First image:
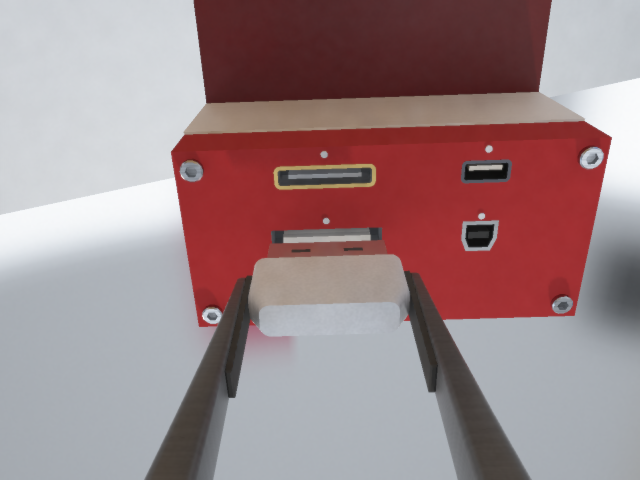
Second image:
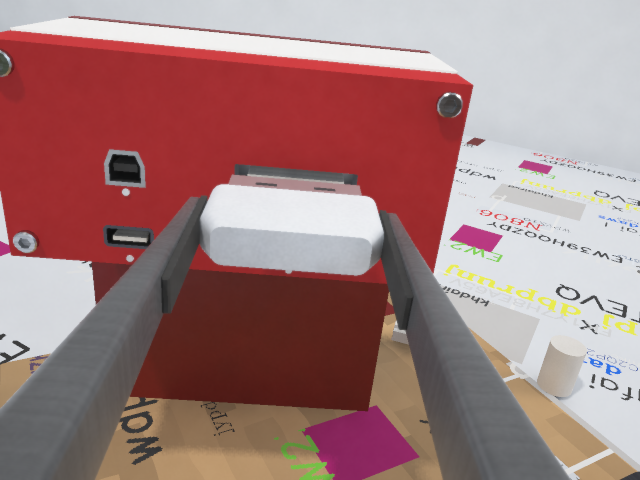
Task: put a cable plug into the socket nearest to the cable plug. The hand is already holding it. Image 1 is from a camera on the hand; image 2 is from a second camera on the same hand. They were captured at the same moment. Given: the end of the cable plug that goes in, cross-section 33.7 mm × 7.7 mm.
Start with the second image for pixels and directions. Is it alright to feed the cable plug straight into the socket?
Yes. It's lined up and straight, so guide it straight in.
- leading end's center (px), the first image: (327, 253)
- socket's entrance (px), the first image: (326, 240)
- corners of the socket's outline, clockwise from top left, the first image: (270, 230), (382, 227), (381, 250), (272, 254)
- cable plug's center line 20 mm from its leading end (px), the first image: (328, 288)
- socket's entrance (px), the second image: (295, 183)
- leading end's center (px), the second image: (295, 193)
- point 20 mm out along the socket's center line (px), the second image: (293, 210)
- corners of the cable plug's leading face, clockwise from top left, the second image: (231, 174), (359, 185), (356, 211), (230, 201)
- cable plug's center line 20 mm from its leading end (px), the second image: (292, 224)
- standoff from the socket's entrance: 8.0 mm
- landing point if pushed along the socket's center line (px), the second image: (295, 183)
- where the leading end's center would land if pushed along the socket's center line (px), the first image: (326, 240)
